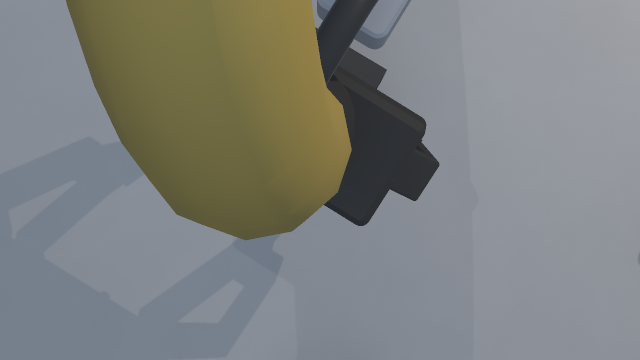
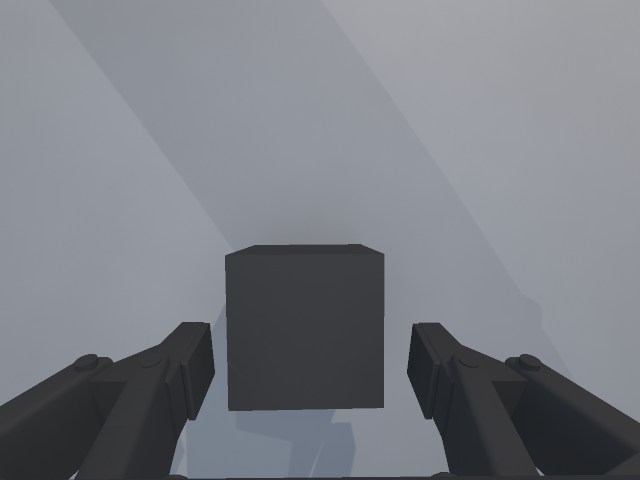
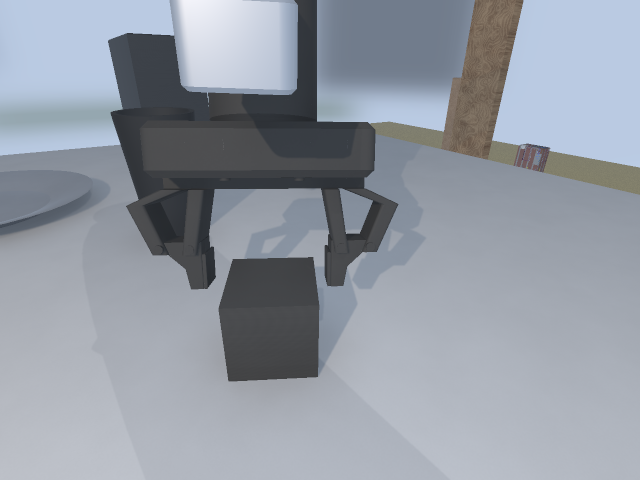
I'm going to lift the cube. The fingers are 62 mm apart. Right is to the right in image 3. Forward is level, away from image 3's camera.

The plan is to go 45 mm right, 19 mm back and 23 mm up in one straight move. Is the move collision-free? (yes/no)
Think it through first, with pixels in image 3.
Path of the gripper's tip: (269, 282) to (356, 265)
Height above the table: 41 mm to 64 mm
After 12 mm, a finger hits the cube at (230, 269).
Answer: no
